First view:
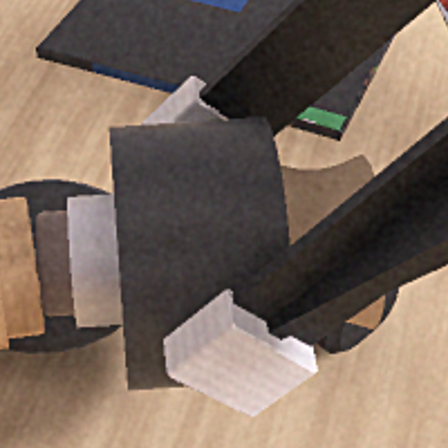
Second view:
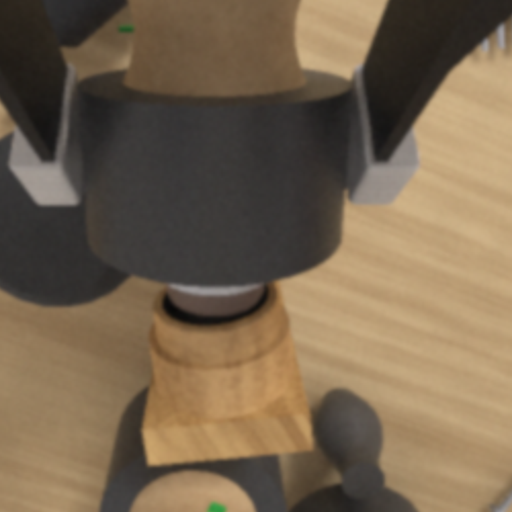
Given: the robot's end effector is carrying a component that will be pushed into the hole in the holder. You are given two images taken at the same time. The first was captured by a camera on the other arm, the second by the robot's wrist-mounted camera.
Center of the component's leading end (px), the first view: (40, 264)
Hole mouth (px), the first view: (34, 264)
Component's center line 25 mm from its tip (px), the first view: (156, 256)
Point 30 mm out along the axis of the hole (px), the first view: (171, 246)
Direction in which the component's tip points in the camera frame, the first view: [-1.00, 0.07, -0.01]
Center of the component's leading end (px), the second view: (215, 290)
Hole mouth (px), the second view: (215, 296)
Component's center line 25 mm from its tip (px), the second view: (214, 191)
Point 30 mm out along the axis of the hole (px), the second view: (200, 175)
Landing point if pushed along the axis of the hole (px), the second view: (215, 295)
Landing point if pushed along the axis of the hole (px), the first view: (34, 265)

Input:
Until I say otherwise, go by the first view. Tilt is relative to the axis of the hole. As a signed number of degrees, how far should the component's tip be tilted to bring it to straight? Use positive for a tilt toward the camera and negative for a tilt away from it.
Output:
+5°

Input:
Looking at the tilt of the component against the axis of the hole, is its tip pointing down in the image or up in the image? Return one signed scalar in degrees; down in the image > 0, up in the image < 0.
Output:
-4

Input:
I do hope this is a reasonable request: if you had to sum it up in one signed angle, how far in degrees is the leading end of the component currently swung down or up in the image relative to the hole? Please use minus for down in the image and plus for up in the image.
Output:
+4°
